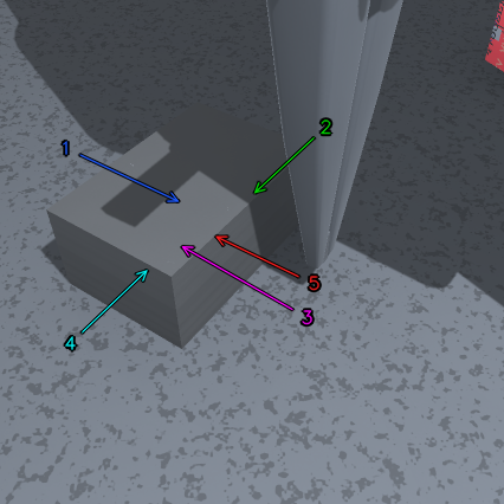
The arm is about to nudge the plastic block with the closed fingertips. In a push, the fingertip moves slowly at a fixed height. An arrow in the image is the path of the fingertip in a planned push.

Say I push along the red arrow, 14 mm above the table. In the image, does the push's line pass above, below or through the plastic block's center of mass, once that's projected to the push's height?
Through it

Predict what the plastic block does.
It slides along with almost no turn.
